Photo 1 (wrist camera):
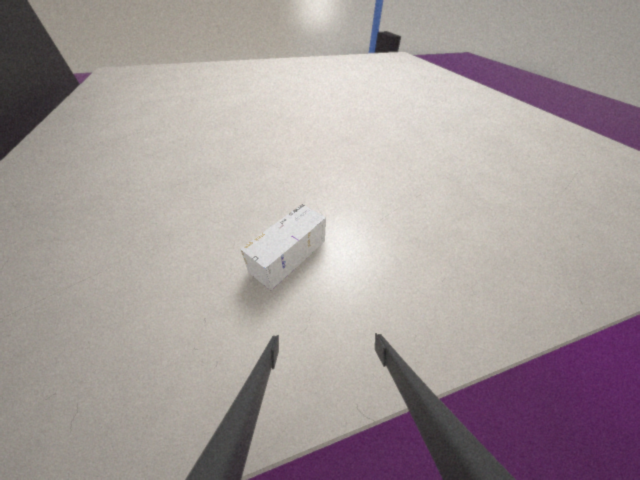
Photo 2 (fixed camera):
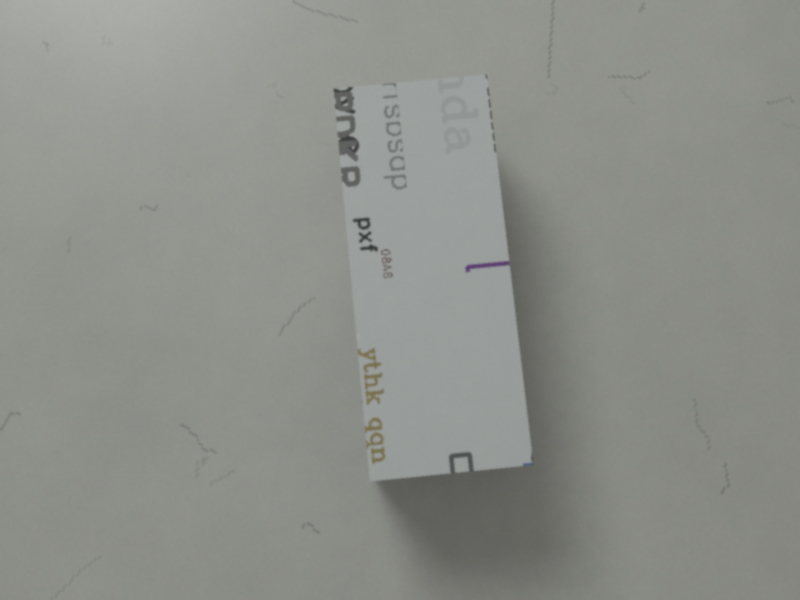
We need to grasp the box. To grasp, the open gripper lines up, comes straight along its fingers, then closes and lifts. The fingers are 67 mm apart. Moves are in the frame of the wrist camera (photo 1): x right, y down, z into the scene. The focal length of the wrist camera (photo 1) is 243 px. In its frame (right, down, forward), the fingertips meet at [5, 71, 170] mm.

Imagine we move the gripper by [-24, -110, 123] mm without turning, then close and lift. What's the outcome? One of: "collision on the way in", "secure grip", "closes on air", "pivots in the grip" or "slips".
slips

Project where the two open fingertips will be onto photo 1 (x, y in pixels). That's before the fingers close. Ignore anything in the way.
[276, 207] and [331, 207]

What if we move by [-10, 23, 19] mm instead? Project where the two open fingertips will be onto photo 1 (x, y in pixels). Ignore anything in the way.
[270, 362] and [356, 360]

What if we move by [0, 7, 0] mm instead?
[278, 352] and [374, 351]
